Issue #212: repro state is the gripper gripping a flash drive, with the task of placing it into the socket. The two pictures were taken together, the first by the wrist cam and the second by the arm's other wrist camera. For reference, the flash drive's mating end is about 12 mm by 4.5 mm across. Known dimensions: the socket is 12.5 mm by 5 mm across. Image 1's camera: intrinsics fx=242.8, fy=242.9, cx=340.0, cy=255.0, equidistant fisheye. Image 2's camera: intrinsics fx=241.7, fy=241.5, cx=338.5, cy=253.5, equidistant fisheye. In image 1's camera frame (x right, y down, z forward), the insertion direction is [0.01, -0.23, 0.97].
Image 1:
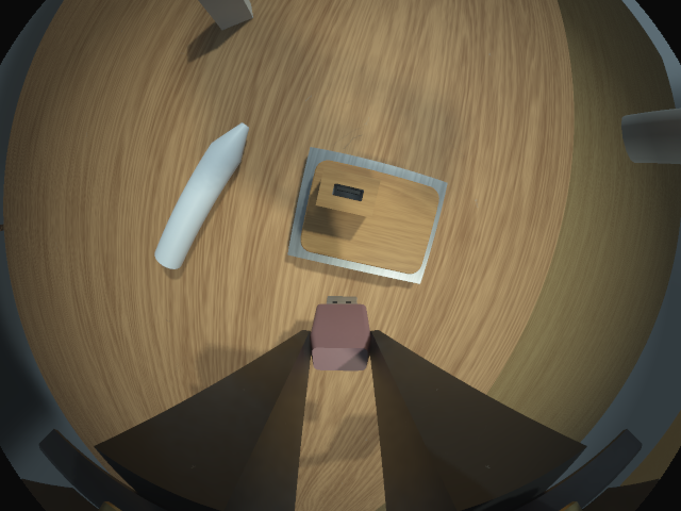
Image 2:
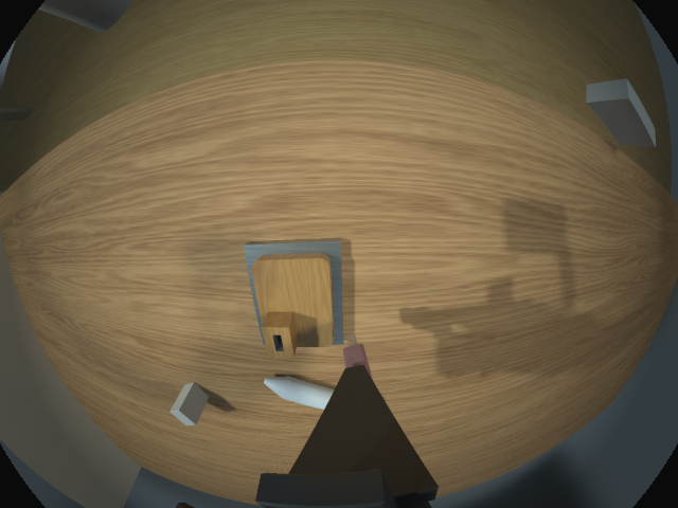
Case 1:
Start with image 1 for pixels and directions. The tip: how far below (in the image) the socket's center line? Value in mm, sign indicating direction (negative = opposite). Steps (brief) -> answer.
Tip at (341, 300), socket at (348, 192)
Gap along the axis ≈ 8.9 mm
Pushed straight in, it lands at (341, 292)
Its miss has a component of 101.8 px toward the bottom of the picture
Scale that way ≈ 2.34 px/mm
Offset = 101.8 / 2.34 = 43.5 mm
=> 43.5

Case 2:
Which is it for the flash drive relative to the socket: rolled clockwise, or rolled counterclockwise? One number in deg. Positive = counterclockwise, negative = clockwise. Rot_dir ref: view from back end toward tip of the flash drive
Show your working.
Across its tip, its midline runs from (327, 300) to (356, 300)
Matched to the socket, that would run from (327, 297) to (356, 303)
So it's rolled about 13° counterclockwise
=> 13

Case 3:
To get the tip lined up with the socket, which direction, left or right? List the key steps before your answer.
Tip at (341, 300), socket at (348, 192)
Gap along the axis ≈ 8.9 mm
Pushed straight in, it lands at (341, 292)
Its miss has a component of 5.9 px left
Scale that way ≈ 2.38 px/mm
Offset = 5.9 / 2.38 = 2.5 mm
=> Right

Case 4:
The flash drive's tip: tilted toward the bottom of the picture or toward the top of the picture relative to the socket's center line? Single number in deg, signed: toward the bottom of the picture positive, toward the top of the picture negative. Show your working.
Tip at (341, 300)
30 mm back along its center line: (340, 345)
If it were straight, that would be at (341, 340)
The difference has a component of 4.1 px toward the bottom of the picture
At about 2.72 px/mm, that's 4.1 / 2.72 = 1.5 mm
Its back end leans asin(1.5 / 30) = 3° that way, so its tip points toward the top of the picture
=> -3

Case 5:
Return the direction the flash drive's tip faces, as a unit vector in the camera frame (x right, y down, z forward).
[0.02, -0.28, 0.96]

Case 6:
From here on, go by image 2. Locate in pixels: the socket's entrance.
(278, 343)

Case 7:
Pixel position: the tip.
(353, 342)

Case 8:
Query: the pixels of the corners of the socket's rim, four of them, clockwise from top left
(272, 335), (280, 335), (284, 351), (276, 351)

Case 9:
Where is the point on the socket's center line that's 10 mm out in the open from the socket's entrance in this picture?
(275, 354)

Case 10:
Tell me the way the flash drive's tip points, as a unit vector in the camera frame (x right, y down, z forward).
[-0.08, -0.32, 0.94]

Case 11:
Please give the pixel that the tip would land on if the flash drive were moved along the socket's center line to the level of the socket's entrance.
(351, 332)
